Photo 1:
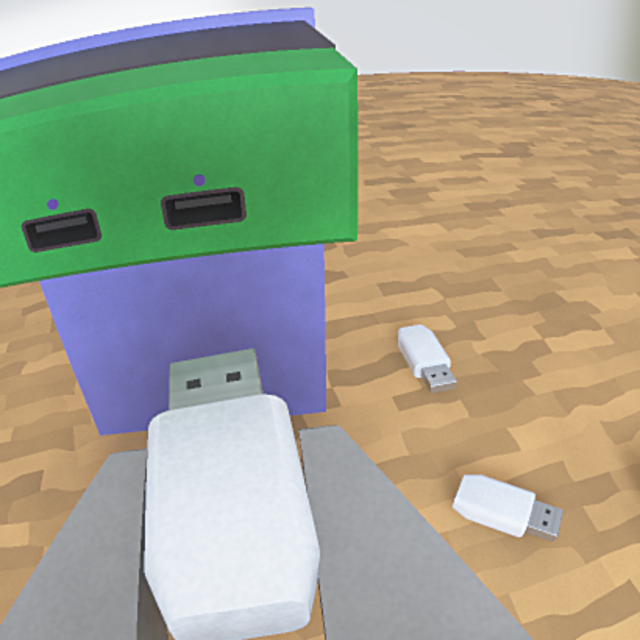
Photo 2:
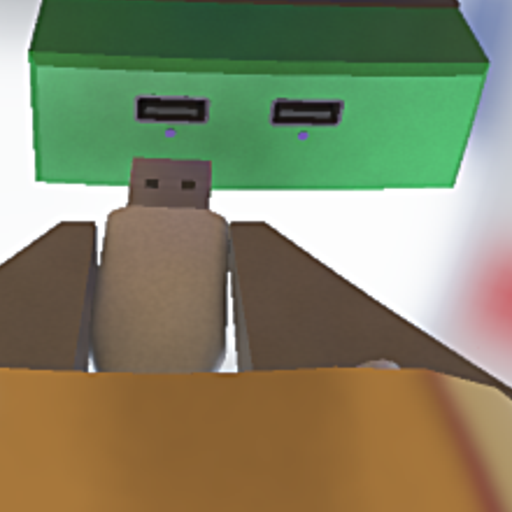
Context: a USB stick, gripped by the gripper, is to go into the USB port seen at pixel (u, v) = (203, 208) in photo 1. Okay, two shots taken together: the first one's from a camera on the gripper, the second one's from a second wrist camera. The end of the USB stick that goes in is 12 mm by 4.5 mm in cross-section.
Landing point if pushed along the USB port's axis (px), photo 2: [171, 62]
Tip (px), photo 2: [172, 168]
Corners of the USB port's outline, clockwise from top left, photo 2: [137, 97], [206, 99], [204, 121], [137, 119]

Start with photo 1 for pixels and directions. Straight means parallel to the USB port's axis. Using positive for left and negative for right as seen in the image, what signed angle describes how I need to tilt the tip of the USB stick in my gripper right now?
-3°

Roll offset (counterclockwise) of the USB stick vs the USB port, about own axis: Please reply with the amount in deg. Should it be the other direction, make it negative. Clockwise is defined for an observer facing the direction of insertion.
2

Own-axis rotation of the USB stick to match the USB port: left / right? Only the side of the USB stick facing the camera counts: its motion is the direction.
Right
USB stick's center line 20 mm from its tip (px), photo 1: [224, 474]
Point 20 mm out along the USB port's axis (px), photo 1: [200, 268]
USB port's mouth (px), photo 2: [171, 109]
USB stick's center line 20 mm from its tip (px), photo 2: [163, 269]

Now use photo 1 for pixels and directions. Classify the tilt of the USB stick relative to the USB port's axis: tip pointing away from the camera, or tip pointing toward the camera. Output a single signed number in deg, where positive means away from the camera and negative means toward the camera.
4

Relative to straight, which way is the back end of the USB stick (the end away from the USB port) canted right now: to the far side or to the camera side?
Camera side
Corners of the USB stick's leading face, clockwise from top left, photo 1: [168, 362], [254, 346], [258, 372], [176, 387]

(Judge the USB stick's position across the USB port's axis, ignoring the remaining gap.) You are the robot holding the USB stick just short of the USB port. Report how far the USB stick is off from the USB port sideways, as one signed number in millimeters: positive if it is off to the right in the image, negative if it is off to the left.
+2.1 mm

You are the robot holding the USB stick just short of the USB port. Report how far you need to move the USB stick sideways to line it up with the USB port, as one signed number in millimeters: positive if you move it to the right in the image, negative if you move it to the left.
-2.1 mm
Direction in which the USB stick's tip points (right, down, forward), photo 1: [-0.12, -0.66, 0.75]
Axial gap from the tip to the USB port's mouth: 29.2 mm
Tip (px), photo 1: [214, 367]
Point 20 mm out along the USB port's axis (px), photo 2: [171, 180]

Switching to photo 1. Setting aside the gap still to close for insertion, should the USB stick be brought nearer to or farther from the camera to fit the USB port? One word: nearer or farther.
nearer

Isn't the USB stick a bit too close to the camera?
No
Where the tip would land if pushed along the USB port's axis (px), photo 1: [214, 261]

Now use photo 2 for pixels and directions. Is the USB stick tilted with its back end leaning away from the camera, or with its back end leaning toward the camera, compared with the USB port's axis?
Away
